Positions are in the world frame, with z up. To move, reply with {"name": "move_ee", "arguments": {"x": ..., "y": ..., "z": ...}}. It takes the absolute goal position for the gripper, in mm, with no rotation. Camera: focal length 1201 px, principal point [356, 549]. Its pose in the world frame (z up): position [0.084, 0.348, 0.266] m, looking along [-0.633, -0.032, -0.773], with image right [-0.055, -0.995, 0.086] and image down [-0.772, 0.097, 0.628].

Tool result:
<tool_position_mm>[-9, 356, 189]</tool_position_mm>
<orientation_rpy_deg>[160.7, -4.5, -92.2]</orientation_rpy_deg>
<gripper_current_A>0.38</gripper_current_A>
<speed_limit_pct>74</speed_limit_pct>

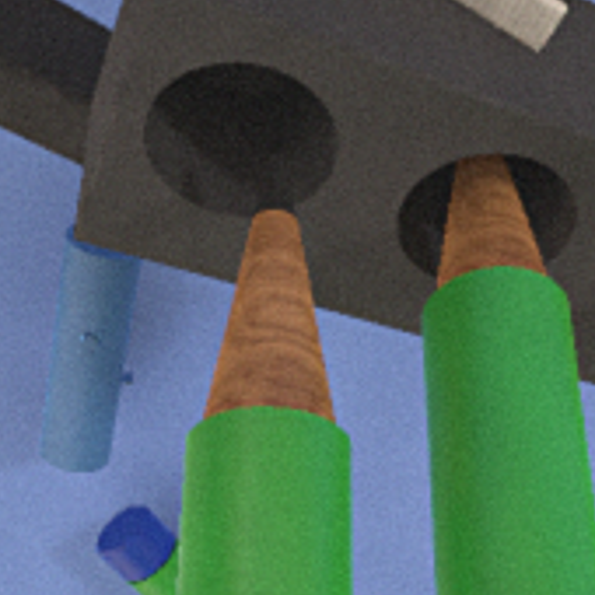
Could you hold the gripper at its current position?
{"name": "move_ee", "arguments": {"x": -9, "y": 356, "z": 189}}
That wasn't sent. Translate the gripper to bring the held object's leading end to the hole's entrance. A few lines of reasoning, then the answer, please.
Now at [-9, 356, 189]
Move by [2, 4, 0]
x: -9 + 2 = -7
y: 356 + 4 = 360
z: 189 + 0 = 189
Answer: {"name": "move_ee", "arguments": {"x": -7, "y": 360, "z": 189}}
